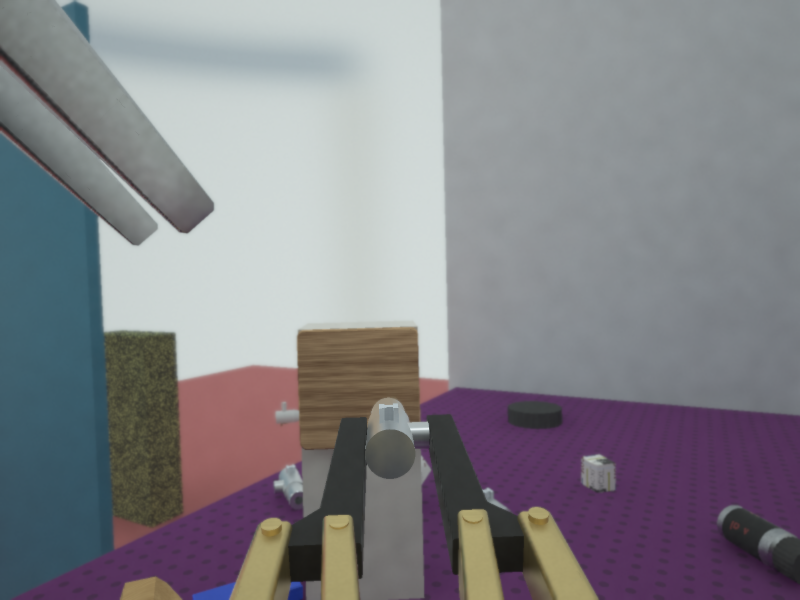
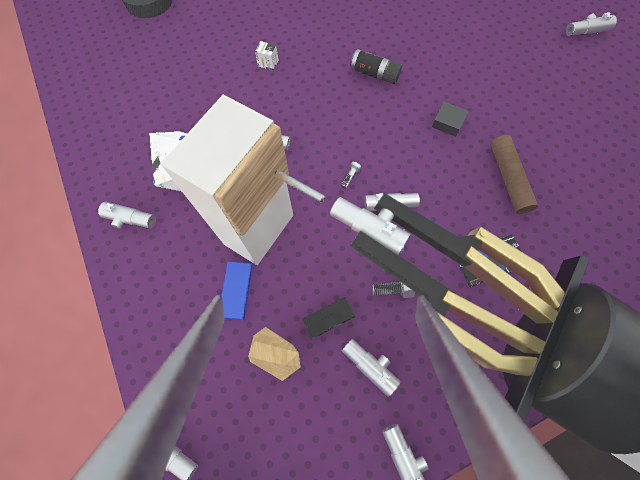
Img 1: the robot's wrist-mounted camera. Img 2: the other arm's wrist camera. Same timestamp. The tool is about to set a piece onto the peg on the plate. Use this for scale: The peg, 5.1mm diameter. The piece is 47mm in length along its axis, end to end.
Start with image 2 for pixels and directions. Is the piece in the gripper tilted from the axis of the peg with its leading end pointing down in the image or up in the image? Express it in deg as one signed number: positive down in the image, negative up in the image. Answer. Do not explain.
0
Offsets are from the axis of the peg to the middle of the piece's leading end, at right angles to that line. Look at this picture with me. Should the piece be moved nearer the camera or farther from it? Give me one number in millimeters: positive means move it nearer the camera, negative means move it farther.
-6.5 mm
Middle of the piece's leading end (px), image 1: [388, 414]
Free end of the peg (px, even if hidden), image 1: [394, 422]
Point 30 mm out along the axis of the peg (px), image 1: [397, 446]
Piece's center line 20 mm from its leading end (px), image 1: [388, 428]
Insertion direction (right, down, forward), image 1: [-0.04, -0.04, 1.00]
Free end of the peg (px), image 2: [323, 199]
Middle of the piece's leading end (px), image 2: [335, 206]
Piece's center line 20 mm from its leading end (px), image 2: [363, 222]
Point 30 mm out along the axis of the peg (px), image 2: [365, 222]
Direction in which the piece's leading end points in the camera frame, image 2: [-0.84, -0.50, 0.21]
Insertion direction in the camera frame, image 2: [-0.84, -0.50, 0.20]
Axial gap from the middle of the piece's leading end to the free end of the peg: 9.8 mm
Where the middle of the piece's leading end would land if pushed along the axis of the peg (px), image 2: [321, 198]
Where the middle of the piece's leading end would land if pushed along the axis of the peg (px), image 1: [387, 407]
